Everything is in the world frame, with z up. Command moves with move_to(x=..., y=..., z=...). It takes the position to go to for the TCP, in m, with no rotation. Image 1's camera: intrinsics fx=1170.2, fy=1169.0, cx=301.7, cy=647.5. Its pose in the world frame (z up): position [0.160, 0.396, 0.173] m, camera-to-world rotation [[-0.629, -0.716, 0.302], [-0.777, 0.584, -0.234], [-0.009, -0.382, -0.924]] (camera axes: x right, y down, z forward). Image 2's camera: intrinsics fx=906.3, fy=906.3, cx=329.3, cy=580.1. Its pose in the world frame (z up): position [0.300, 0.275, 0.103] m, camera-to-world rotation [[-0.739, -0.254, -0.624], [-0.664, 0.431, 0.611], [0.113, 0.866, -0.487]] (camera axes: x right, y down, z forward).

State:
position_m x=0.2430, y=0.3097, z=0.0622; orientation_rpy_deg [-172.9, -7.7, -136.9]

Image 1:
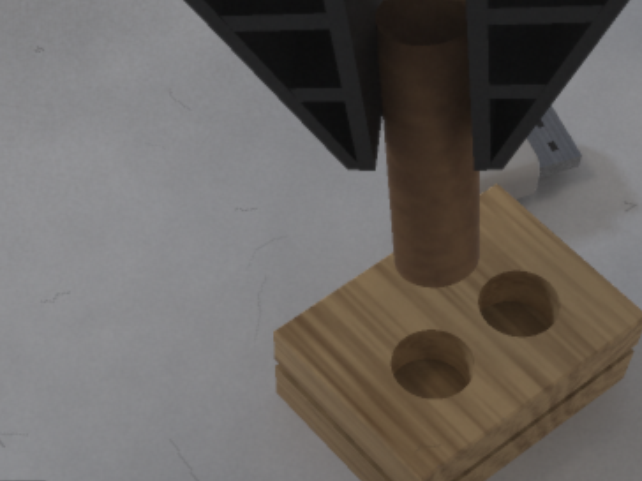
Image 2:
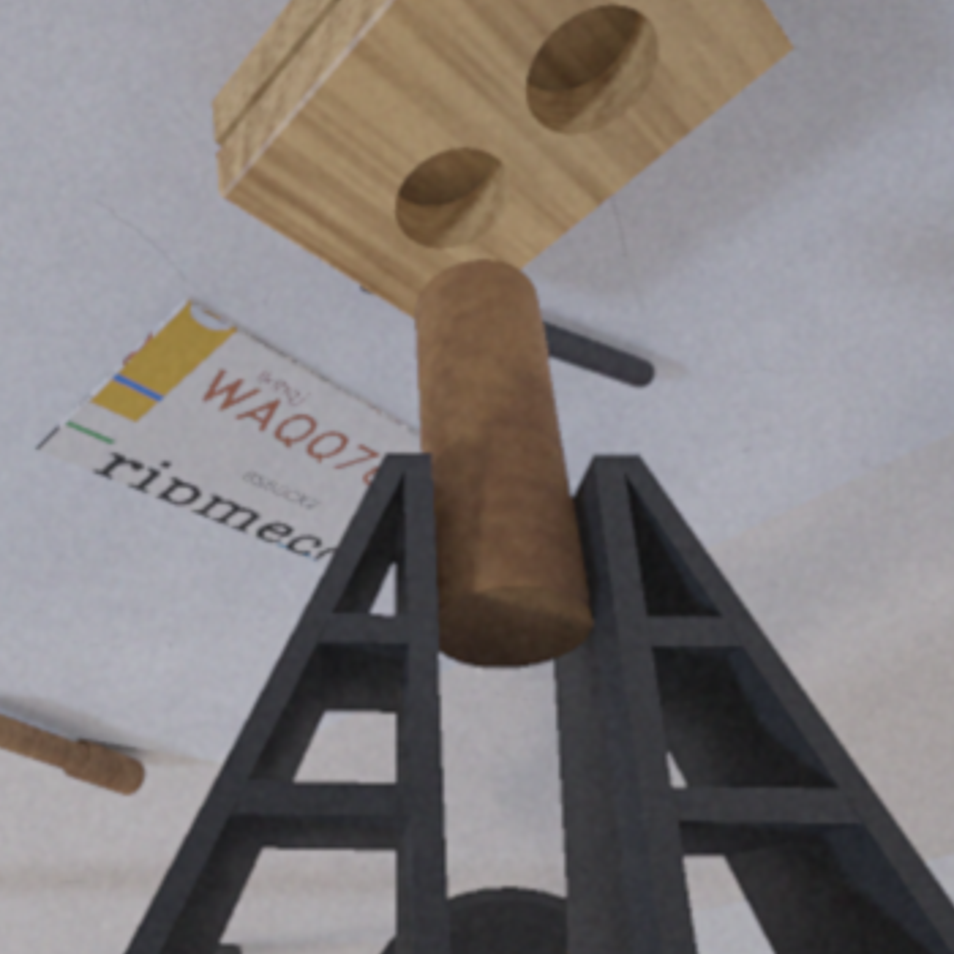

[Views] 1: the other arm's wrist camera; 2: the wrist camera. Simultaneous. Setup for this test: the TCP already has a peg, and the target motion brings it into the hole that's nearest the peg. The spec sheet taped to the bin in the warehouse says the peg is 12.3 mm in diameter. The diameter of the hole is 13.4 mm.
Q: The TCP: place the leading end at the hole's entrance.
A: move_to(x=0.2395, y=0.3109, z=0.0415)
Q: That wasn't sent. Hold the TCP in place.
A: move_to(x=0.2430, y=0.3097, z=0.0622)
